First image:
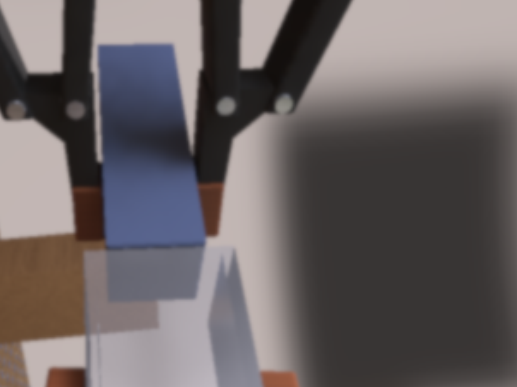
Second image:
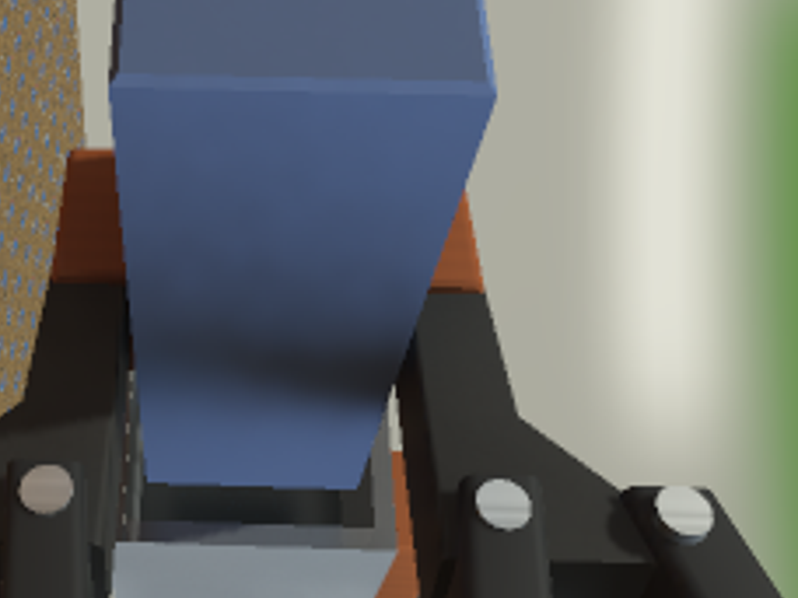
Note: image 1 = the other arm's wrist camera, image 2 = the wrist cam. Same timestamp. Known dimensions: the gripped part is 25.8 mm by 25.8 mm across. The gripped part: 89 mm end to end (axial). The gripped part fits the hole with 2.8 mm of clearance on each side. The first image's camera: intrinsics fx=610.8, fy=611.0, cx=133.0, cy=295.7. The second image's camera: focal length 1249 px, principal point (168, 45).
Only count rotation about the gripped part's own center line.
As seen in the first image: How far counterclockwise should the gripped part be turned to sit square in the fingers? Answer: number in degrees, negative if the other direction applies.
0
